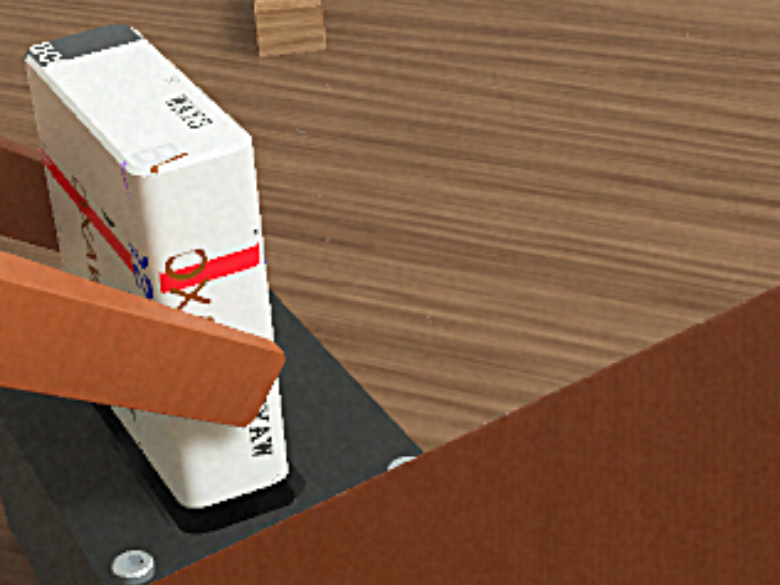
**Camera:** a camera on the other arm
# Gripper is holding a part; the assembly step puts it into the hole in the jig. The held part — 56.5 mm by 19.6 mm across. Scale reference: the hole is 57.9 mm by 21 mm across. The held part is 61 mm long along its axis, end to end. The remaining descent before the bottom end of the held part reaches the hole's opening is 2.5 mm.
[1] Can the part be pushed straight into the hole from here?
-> Yes. It's lined up and straight, so slide it straight in.
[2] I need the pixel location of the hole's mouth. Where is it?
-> [181, 428]
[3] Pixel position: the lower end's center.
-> [179, 417]
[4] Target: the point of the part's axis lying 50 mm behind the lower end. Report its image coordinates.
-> [140, 157]
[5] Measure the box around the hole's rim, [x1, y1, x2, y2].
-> [83, 344, 291, 526]
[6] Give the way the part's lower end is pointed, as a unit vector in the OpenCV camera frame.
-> [0.12, 0.77, 0.62]
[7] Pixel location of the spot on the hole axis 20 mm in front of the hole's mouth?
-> [166, 332]
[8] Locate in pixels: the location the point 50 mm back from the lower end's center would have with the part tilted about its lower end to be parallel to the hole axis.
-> [139, 158]
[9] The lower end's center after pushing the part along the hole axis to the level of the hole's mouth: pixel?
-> [181, 429]
